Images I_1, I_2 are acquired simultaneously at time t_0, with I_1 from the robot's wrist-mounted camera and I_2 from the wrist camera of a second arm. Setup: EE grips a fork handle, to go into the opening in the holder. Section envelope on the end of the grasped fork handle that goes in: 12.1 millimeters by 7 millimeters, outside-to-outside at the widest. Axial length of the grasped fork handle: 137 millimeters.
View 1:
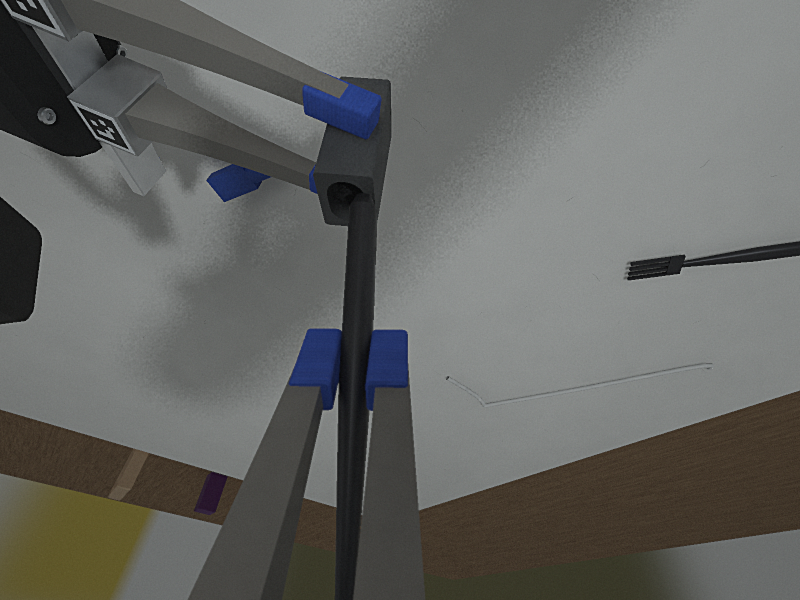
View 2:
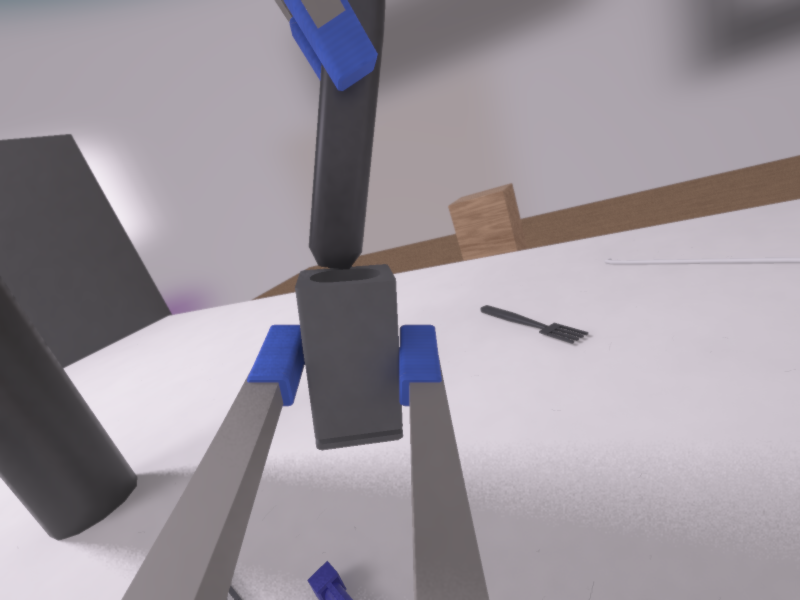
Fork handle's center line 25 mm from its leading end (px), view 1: (360, 288)
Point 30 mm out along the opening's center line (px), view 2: (332, 125)
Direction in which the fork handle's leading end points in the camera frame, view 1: [0.02, -0.96, 0.29]
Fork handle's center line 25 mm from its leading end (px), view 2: (343, 152)
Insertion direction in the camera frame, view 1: [0.10, -0.89, 0.45]
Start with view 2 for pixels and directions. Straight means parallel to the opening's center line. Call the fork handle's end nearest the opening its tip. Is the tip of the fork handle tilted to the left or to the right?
The tip is tilted to the left.
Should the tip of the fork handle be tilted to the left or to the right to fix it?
The tip should be tilted to the right.
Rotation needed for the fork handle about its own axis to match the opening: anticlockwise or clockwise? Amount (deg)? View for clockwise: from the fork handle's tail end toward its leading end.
0°
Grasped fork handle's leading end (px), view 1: (364, 200)
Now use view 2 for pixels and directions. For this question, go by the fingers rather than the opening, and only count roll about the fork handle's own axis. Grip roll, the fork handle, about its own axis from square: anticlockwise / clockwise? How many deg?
0°
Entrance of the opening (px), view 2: (345, 275)
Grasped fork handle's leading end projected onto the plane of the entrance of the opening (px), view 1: (364, 198)
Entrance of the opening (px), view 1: (347, 202)
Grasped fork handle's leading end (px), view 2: (334, 267)
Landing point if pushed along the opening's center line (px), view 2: (334, 270)
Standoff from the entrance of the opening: 0.8 mm
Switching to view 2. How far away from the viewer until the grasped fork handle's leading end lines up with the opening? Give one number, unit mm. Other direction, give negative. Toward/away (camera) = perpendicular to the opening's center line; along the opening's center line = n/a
-5.0
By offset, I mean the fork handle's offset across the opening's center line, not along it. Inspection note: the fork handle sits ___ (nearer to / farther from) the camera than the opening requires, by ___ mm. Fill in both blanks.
Farther from, 5.0 mm
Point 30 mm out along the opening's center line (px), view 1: (326, 298)
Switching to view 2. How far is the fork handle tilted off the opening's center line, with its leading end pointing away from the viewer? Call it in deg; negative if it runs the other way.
-5
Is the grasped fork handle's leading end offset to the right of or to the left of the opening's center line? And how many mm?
2.3 mm left
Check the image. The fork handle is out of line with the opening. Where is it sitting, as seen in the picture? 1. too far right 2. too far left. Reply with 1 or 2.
2
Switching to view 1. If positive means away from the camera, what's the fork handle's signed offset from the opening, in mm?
-3.4 mm
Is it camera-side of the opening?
Yes.
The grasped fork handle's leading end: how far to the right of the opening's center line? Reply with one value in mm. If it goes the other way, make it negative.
4.4
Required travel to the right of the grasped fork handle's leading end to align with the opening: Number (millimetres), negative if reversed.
-4.4
